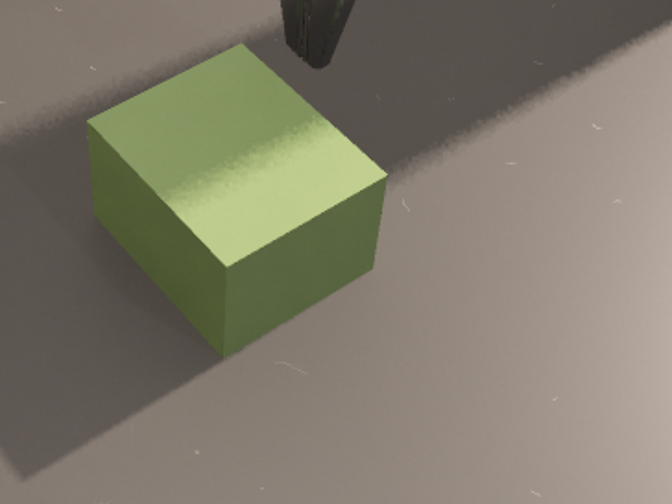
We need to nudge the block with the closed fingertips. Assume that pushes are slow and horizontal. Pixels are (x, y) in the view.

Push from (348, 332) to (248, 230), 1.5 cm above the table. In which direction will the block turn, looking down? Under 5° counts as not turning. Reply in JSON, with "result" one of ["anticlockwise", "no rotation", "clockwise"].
{"result": "no rotation"}
